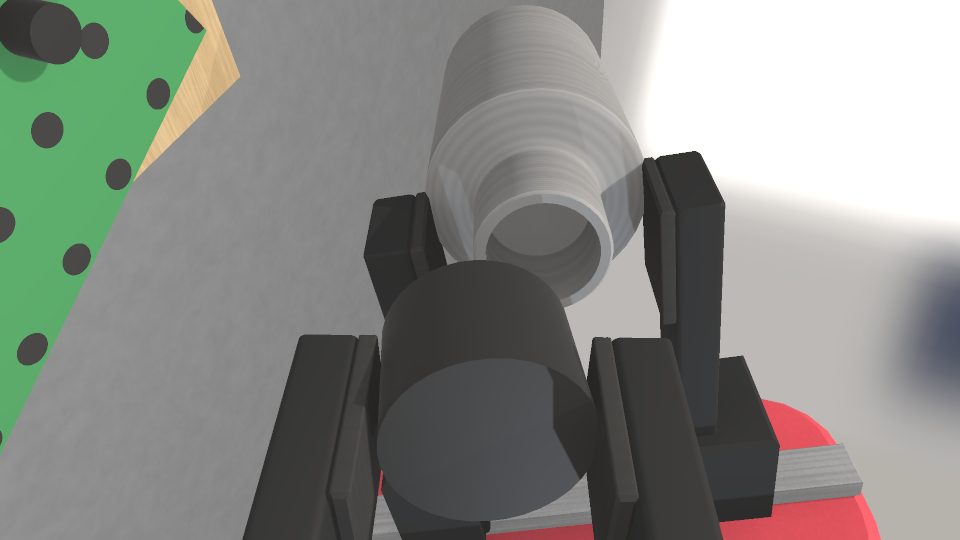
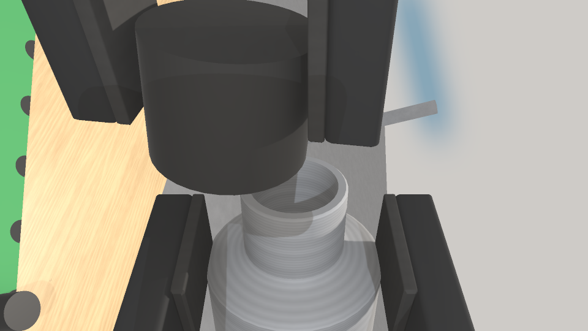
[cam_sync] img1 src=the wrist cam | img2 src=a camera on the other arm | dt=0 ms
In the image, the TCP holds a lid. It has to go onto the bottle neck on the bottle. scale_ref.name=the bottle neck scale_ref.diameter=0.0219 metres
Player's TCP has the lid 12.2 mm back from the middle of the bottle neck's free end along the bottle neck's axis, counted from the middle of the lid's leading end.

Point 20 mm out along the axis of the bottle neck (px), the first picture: (552,331)
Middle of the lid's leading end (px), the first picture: (475,338)
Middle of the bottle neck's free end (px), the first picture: (543,254)
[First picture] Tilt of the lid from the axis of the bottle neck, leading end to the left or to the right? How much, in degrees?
5° left
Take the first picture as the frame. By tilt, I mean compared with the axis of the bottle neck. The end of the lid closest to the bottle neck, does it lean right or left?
It leans left.
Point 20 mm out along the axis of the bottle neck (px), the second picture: (293,93)
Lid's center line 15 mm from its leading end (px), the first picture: (484,408)
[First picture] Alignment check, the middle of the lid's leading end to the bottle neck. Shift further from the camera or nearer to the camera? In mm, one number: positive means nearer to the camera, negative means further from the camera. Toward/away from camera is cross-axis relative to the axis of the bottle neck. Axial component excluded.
+6.5
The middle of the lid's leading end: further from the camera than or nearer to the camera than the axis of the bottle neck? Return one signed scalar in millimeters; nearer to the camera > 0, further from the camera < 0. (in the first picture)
-6.5
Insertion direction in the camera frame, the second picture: [0.00, 0.82, 0.57]
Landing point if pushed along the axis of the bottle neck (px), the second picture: (234,200)
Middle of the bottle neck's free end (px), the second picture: (293,184)
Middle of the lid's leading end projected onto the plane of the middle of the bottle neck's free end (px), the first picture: (476,292)
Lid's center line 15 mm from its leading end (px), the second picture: (230,67)
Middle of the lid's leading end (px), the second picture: (229,146)
